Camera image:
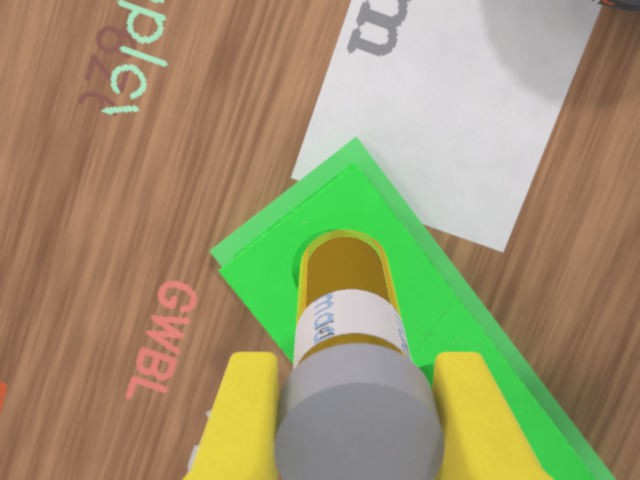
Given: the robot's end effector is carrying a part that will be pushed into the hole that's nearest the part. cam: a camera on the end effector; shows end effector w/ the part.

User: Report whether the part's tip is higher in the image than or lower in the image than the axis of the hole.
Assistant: higher
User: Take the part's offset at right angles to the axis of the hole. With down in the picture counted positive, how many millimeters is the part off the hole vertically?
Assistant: -5.9 mm
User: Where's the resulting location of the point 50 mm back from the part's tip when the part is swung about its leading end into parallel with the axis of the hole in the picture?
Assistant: (350, 323)
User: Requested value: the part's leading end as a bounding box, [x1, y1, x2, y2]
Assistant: [304, 232, 383, 302]
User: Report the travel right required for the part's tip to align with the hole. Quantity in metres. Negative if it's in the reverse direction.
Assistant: -0.0026
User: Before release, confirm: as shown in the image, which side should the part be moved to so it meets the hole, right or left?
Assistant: Left
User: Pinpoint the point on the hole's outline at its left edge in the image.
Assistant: (291, 270)
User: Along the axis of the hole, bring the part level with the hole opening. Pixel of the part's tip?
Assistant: (342, 251)
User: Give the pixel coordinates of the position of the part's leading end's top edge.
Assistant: (344, 231)
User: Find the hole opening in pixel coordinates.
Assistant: (333, 270)
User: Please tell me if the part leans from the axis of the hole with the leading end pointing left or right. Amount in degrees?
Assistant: left, 1°
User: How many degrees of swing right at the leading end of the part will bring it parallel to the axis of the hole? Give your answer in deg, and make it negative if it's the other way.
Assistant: +1
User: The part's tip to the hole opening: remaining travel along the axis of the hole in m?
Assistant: Can't tell exactly when looking along the axis: about 0.0140 to 0.0330 m. A look from the side would help.
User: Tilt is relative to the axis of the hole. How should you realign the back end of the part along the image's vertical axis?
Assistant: Tilt it up
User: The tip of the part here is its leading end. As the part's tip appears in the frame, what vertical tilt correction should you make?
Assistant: Tip tilted down
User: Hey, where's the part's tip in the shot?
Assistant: (344, 268)
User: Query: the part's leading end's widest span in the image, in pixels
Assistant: 80 px
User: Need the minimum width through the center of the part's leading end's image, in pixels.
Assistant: 71 px
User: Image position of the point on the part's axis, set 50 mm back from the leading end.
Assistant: (354, 399)
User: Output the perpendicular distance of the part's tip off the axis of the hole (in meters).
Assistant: 0.0064 m
